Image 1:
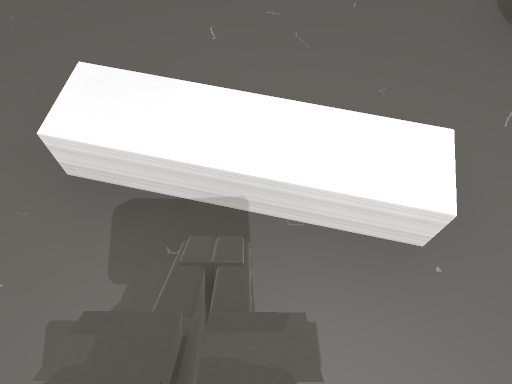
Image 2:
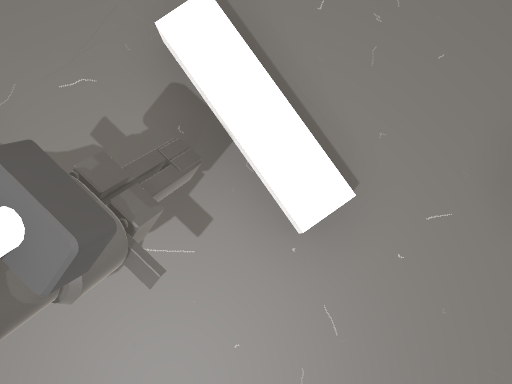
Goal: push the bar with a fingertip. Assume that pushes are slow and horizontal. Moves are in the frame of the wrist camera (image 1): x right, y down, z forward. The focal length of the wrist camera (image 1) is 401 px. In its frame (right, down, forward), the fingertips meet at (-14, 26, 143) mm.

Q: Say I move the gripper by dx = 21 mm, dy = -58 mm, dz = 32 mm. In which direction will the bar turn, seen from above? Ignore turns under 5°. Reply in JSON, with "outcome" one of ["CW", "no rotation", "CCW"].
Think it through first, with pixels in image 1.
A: The push goes from (216, 264) to (271, 117).
In image 1, it goes mostly up.
The center of mass is at (249, 153). Projected to the push's height, it's at (249, 141).
The push's line passes right of the center of mass.
Pushing up, right of the center of mass, turns it counterclockwise.
Answer: {"outcome": "CCW"}

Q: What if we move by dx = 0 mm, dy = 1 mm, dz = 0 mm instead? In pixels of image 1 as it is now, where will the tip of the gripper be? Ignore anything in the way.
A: (216, 268)

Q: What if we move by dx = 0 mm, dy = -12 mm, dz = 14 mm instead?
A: (219, 227)
